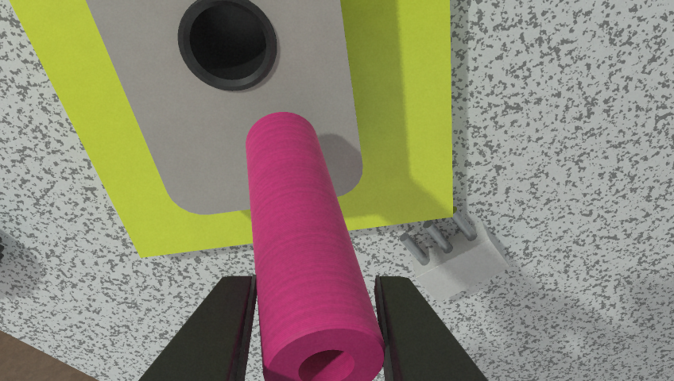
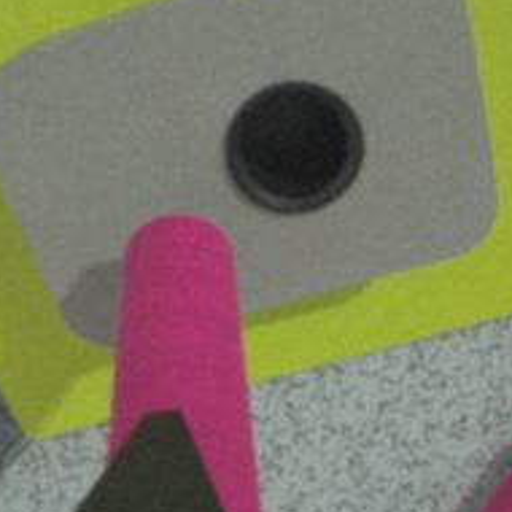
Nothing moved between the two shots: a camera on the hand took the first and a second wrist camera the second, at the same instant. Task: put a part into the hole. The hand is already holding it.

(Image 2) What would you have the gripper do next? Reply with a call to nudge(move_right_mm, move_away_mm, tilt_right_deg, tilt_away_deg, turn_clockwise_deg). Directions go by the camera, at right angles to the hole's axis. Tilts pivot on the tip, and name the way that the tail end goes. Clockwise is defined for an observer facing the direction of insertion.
nudge(25.2, -14.3, 0, -9, 0)
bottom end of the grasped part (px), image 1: [282, 144]
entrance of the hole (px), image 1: [227, 45]
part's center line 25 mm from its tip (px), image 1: [291, 193]
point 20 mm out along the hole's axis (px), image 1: [214, 72]
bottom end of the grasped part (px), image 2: [178, 261]
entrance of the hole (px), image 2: [296, 150]
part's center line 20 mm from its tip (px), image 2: [179, 330]
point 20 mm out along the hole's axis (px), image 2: [310, 185]
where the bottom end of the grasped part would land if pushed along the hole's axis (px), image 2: [179, 235]
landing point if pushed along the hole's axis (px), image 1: [284, 125]
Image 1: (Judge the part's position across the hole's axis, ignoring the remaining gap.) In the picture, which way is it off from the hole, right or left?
right
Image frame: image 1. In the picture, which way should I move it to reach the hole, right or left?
left
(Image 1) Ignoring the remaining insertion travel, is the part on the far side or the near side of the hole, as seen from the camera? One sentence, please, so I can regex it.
It is on the far side.
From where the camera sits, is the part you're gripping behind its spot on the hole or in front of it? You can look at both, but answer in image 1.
Behind
